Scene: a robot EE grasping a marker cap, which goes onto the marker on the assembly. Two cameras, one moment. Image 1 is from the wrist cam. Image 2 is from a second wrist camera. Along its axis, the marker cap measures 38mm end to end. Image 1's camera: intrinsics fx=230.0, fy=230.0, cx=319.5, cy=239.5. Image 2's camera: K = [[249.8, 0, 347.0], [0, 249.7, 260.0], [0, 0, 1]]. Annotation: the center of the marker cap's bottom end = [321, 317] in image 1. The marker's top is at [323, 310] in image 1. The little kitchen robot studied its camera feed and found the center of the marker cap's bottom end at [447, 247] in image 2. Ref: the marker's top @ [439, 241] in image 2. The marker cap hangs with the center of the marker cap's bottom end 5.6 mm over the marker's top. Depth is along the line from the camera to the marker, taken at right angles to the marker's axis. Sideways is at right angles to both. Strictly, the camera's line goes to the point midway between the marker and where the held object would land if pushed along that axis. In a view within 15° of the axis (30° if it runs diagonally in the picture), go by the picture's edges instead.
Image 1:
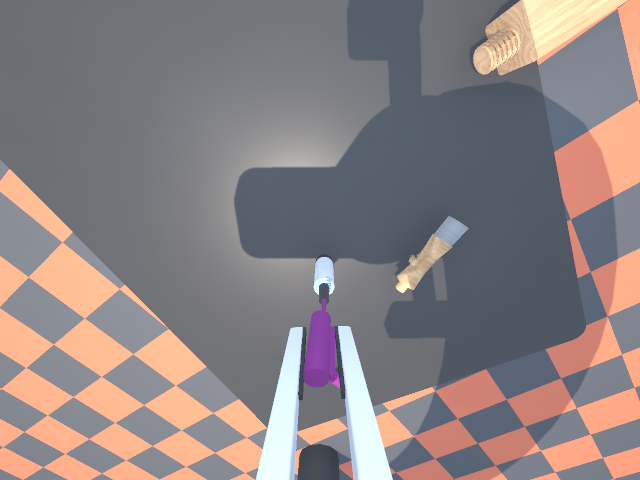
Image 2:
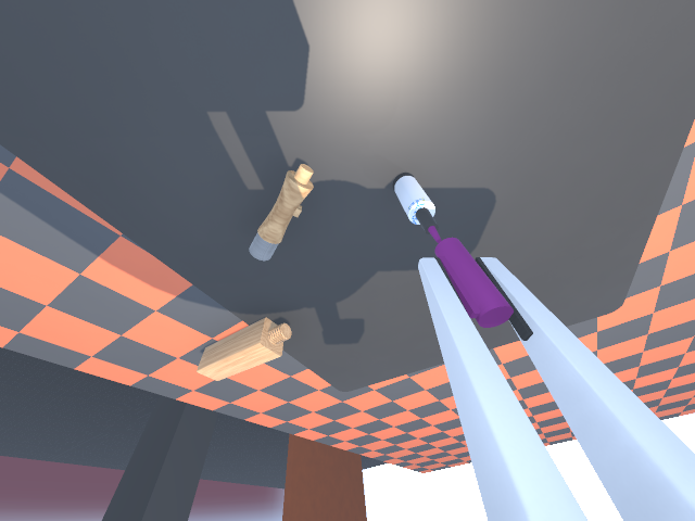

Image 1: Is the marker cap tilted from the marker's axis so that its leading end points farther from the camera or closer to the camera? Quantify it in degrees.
0.2 deg farther
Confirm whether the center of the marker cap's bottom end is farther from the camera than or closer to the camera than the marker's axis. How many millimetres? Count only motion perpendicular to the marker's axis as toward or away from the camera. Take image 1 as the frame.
0.5 mm farther
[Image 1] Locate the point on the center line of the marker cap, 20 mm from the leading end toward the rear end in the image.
[318, 345]
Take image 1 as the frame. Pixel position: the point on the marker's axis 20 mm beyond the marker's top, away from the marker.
[323, 336]
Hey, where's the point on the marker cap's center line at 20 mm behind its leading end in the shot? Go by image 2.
[469, 279]
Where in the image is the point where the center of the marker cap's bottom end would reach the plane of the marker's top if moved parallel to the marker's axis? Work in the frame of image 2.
[442, 240]
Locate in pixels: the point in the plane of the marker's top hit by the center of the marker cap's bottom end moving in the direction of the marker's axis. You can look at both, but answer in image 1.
[321, 311]
